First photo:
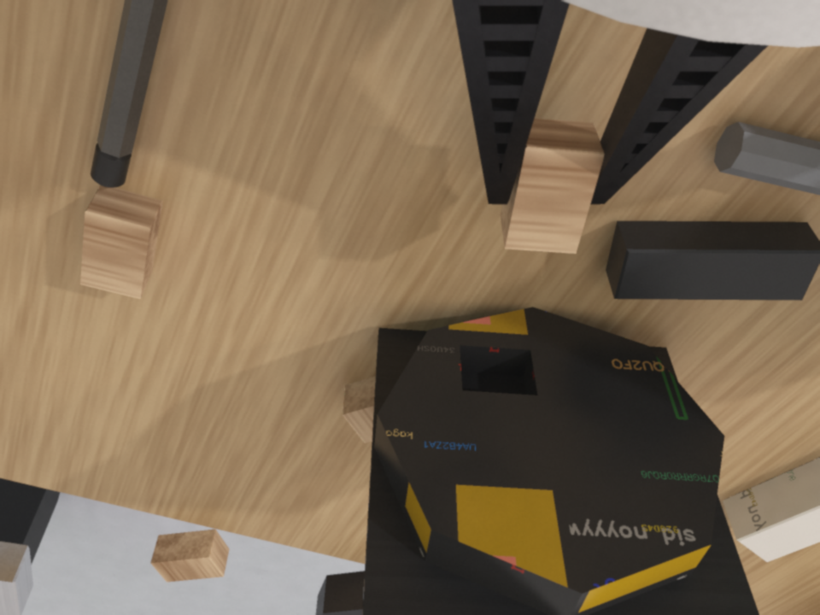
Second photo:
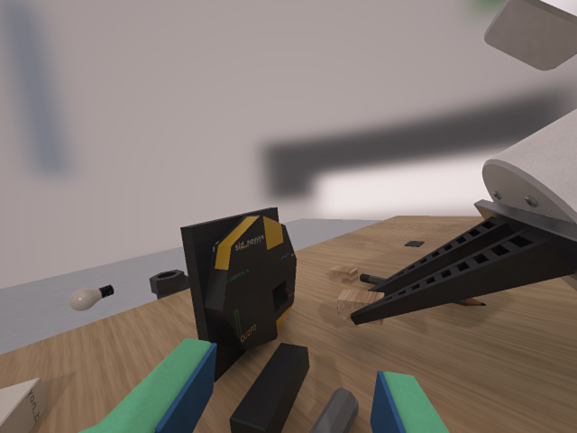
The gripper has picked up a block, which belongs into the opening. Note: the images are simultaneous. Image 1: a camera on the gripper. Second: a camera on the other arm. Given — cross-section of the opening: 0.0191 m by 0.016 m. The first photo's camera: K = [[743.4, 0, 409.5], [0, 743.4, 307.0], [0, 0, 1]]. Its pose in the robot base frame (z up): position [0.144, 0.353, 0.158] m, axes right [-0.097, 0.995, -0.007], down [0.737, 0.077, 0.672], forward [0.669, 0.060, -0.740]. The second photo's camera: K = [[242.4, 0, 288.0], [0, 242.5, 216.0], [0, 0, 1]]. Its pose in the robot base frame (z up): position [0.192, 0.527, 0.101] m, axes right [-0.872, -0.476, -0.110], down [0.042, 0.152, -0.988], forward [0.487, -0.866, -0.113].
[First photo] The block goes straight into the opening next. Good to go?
Yes. It's lined up and straight, so slide it straight in.
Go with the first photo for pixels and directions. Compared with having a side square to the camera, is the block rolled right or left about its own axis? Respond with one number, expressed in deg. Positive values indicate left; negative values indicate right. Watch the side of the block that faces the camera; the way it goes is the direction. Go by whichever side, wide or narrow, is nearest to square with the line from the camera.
-15
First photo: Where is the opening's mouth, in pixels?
[497, 369]
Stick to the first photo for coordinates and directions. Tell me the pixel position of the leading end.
[536, 234]
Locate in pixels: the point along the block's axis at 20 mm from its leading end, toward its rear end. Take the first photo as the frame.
[556, 154]
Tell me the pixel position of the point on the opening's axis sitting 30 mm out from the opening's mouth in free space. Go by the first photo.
[519, 281]
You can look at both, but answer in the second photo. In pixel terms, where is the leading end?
[341, 303]
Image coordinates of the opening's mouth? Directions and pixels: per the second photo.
[280, 295]
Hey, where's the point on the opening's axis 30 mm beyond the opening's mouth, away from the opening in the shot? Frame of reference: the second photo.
[320, 300]
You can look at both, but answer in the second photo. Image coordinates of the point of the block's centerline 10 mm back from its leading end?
[357, 305]
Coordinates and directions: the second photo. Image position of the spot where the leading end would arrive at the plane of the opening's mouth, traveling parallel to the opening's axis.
[279, 295]
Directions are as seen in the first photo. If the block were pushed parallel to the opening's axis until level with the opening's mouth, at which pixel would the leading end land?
[502, 372]
